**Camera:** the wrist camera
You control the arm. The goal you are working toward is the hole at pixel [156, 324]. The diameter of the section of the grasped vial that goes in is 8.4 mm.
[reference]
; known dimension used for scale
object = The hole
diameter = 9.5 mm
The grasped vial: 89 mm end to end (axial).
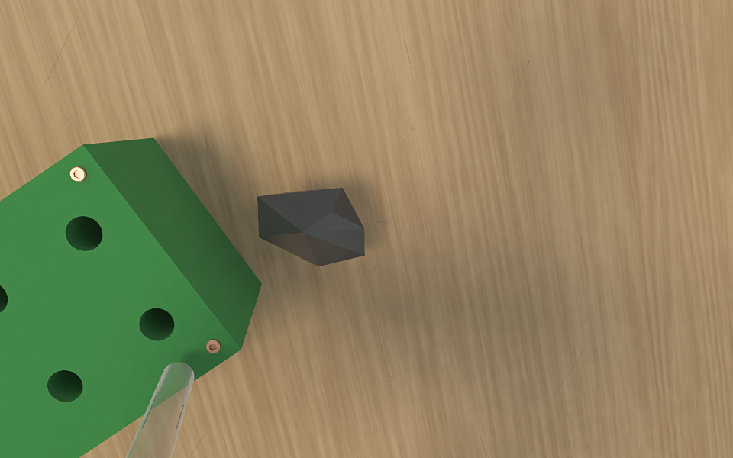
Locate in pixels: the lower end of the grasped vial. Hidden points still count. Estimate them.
[178, 375]
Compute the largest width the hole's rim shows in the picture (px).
35 px
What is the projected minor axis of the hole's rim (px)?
32 px
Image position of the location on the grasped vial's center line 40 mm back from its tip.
[152, 450]
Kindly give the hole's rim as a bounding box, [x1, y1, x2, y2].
[139, 308, 174, 340]
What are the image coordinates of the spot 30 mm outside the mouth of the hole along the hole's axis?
[121, 369]
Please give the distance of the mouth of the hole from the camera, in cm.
17.2 cm
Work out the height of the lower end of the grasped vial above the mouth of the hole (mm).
7 mm
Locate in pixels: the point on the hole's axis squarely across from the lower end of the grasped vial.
[150, 332]
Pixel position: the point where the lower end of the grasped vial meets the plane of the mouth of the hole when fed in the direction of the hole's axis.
[183, 365]
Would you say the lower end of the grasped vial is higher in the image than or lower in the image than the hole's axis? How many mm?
lower, 12 mm
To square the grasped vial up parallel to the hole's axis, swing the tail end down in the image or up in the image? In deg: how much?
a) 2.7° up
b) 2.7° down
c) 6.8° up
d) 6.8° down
b
